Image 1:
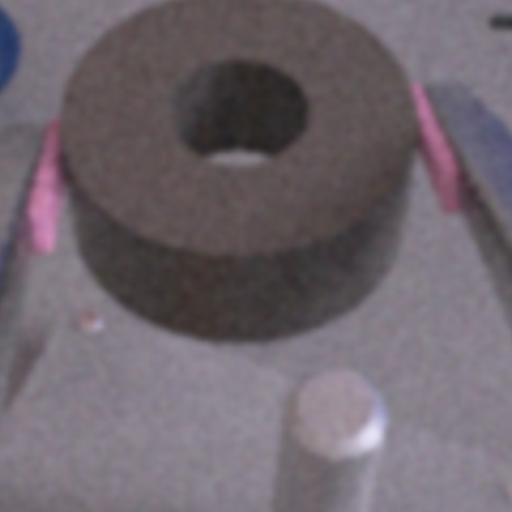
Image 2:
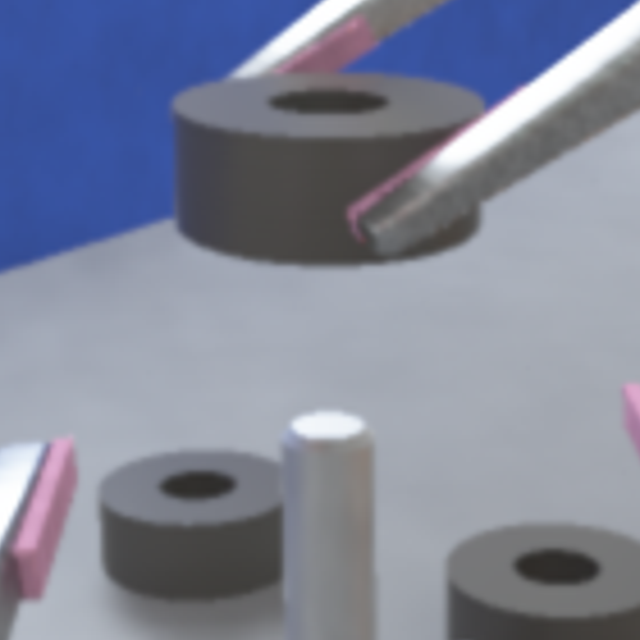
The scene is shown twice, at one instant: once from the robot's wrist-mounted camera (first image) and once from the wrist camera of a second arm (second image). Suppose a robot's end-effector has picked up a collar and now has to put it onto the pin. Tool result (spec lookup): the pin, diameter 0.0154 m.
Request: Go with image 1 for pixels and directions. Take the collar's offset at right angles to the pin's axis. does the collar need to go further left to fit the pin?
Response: no

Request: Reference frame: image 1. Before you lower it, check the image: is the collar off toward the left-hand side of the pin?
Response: Yes

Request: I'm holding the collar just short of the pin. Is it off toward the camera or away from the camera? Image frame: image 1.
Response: It's off away from the camera.

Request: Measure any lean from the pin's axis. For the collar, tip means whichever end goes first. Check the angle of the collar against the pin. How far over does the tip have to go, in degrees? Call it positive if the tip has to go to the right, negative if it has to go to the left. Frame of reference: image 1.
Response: -2.4°
